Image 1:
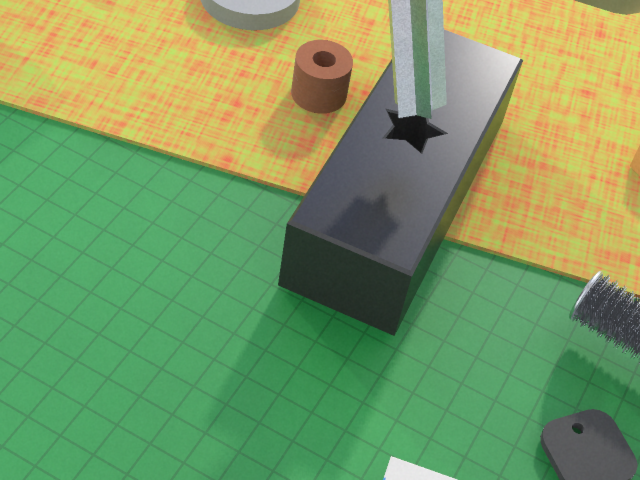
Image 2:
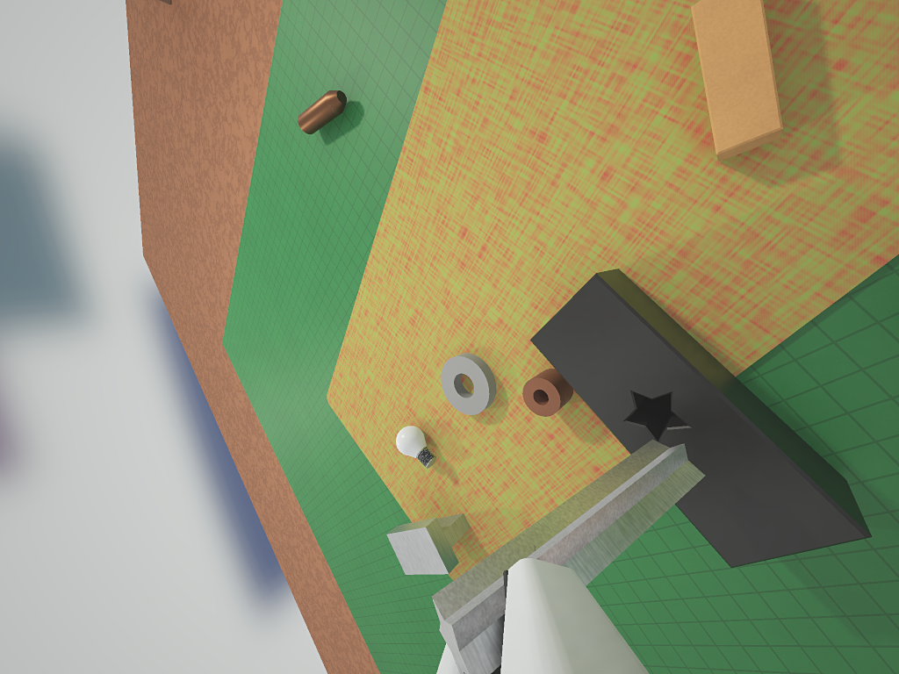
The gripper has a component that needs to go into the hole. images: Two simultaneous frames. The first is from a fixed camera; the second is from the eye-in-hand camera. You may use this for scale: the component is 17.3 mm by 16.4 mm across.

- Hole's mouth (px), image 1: (412, 127)
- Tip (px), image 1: (419, 107)
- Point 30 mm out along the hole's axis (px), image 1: (428, 63)
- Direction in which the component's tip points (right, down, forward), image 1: [0.09, 0.82, 0.56]
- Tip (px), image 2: (674, 462)
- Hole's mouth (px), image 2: (654, 415)
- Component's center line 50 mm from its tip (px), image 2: (572, 544)
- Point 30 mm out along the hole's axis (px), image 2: (636, 450)
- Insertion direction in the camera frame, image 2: [0.63, -0.21, 0.74]
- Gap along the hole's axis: 20.6 mm
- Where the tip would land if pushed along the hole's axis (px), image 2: (682, 435)
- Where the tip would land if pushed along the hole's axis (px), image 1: (408, 150)
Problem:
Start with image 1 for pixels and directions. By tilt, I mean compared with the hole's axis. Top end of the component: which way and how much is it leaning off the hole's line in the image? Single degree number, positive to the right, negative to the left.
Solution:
-15°
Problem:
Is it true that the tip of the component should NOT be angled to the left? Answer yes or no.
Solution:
no
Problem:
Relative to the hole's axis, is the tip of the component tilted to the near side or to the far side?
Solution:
Near side
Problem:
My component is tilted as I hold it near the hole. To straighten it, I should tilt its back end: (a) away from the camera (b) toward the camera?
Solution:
b
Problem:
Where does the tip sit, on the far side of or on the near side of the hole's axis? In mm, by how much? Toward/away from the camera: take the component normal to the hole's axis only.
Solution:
Near side, 11.5 mm
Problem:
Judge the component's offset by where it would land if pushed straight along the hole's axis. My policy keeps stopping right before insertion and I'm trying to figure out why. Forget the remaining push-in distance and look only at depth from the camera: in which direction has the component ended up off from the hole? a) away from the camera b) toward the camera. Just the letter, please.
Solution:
b
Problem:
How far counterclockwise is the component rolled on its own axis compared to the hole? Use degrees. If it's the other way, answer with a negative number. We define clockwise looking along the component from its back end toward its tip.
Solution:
10
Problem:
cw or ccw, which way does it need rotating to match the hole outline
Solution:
cw
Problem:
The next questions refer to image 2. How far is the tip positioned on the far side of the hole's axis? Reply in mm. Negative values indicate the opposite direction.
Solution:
3.6
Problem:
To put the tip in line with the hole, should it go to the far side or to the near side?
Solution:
Near side
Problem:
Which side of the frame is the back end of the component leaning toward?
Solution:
Left
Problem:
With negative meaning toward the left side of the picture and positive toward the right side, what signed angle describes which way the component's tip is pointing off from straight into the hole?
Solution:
+18°
